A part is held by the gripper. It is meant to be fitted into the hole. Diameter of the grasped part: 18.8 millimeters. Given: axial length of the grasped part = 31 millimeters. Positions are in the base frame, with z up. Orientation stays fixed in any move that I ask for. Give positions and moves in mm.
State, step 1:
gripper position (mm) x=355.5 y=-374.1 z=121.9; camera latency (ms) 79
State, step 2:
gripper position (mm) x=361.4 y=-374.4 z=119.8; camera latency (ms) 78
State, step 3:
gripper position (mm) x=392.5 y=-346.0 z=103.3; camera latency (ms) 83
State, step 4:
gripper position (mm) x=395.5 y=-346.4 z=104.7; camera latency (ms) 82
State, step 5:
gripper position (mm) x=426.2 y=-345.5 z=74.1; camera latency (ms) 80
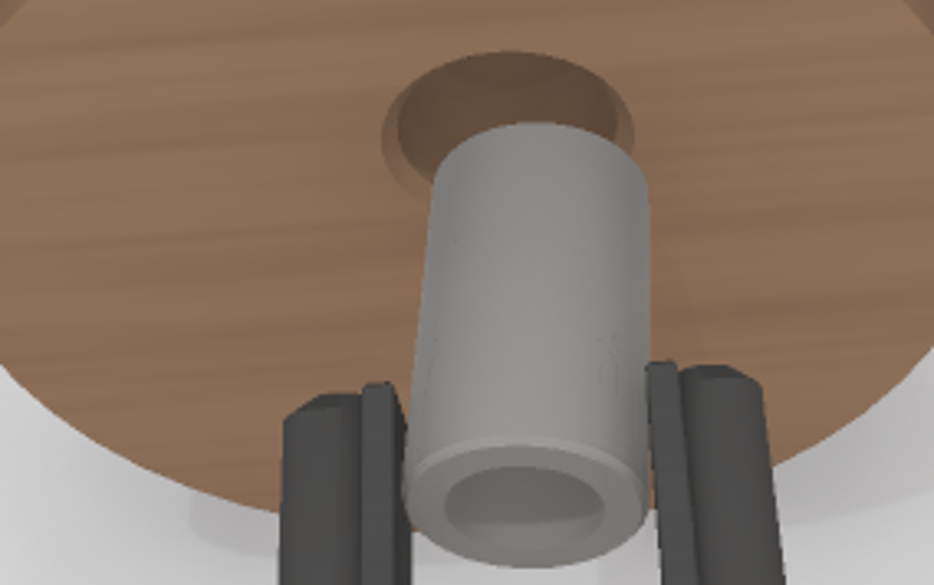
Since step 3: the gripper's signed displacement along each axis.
x=33.7 y=0.5 z=-29.2

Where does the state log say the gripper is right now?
x=426.2 y=-345.5 z=74.1
